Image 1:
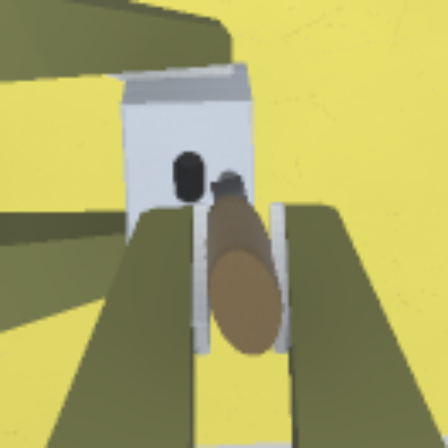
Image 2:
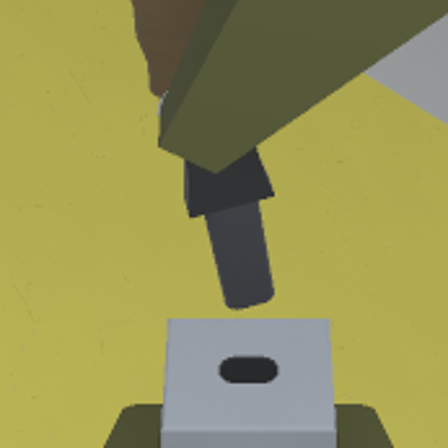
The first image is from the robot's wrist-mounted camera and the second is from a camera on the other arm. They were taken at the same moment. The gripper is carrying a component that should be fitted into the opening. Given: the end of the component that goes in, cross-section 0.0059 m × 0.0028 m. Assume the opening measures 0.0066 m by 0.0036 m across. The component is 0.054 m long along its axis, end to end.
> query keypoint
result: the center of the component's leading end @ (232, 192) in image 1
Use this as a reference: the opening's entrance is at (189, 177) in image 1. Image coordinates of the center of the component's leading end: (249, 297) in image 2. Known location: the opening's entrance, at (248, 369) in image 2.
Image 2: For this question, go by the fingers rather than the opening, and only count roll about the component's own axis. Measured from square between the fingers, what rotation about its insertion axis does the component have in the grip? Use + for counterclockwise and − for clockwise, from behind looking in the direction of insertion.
13°

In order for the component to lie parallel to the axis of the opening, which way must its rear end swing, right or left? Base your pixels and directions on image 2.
right

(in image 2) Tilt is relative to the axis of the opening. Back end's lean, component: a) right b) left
b

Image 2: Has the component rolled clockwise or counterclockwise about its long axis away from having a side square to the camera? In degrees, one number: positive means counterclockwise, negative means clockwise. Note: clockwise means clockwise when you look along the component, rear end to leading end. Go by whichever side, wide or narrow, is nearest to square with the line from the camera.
4

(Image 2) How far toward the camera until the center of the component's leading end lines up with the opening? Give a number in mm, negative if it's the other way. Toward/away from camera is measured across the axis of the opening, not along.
5

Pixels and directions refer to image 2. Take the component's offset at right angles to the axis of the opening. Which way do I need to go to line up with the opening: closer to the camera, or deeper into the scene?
Closer to the camera.

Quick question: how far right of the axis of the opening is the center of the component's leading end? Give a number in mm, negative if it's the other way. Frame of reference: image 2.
0

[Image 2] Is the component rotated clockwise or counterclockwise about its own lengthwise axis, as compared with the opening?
counterclockwise

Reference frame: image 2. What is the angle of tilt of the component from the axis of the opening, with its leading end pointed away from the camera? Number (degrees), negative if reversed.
0
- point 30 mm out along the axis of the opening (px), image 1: (188, 259)
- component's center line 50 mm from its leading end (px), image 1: (244, 291)
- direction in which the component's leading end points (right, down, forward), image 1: [-0.01, -0.23, 0.97]
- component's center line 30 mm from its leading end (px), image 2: (204, 75)
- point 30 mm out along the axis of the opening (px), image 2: (248, 169)
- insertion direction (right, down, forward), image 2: [0.00, 0.56, 0.83]
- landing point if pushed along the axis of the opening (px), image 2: (249, 334)
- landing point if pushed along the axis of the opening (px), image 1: (230, 177)

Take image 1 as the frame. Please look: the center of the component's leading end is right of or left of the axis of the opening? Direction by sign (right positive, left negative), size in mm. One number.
5

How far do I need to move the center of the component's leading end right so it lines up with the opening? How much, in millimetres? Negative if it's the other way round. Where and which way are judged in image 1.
-5
